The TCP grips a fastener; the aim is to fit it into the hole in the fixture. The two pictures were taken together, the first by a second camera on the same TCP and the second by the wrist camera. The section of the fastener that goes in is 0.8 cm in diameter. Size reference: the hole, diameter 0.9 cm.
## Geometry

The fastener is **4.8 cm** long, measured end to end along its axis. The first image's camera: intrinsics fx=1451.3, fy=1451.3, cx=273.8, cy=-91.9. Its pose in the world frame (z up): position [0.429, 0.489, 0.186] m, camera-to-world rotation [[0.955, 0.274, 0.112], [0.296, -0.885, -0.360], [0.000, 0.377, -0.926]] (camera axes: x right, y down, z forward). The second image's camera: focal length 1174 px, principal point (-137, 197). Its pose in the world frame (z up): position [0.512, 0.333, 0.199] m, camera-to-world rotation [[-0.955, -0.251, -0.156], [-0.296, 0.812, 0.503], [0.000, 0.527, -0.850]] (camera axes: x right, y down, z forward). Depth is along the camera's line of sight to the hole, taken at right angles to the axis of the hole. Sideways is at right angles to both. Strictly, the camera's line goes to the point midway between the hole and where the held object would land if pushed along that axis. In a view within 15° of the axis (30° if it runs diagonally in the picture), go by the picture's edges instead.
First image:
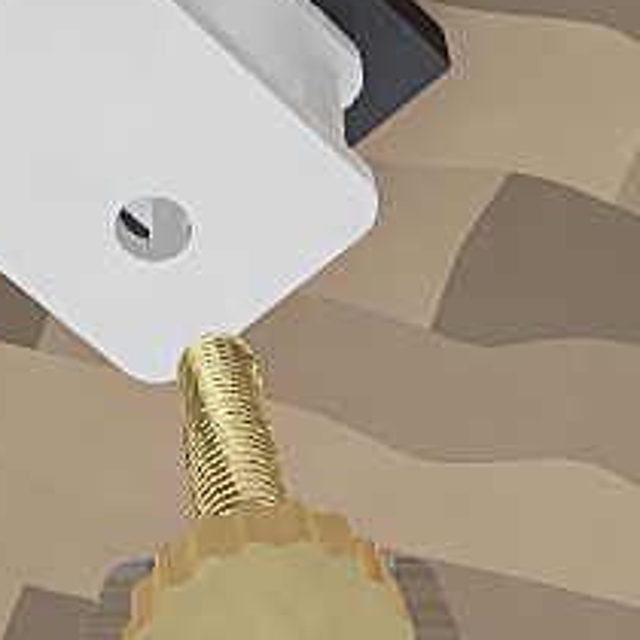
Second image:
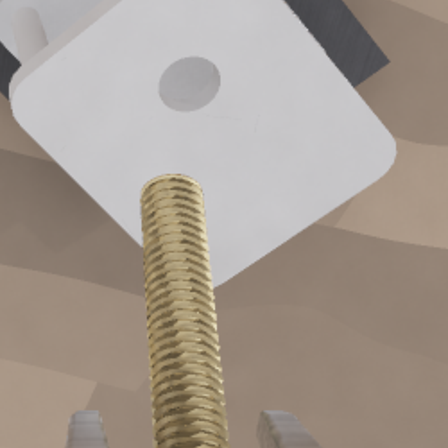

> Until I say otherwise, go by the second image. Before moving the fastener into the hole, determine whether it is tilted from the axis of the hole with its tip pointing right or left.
Right
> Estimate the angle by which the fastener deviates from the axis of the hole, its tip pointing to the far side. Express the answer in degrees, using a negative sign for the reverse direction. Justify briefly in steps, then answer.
Tip at (171, 192)
30 mm back along its center line: (187, 394)
If it were straight, that would be at (234, 342)
The difference has a component of 40.0 px to the far side
At about 7.06 px/mm, that's 40.0 / 7.06 = 5.7 mm
Its back end leans asin(5.7 / 30) = 11° that way, so its tip points to the near side
Final answer: -11
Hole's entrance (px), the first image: (153, 229)
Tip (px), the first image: (216, 370)
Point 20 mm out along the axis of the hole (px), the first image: (138, 343)
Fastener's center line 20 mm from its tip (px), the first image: (234, 469)
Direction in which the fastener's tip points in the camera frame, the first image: [-0.11, -0.10, 0.99]
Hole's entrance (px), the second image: (189, 84)
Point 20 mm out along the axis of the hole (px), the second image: (225, 152)
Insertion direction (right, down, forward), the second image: [0.00, -0.53, 0.85]
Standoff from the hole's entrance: 26.7 mm
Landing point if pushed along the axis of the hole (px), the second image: (130, 97)
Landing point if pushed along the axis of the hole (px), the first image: (225, 213)
